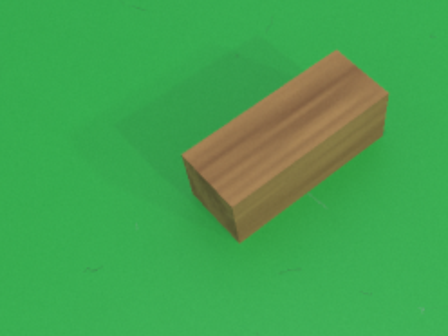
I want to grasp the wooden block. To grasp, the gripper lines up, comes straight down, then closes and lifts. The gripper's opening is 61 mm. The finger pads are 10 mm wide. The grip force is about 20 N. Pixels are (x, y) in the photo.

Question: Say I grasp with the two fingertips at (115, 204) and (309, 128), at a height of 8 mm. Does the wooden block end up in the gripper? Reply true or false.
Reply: false
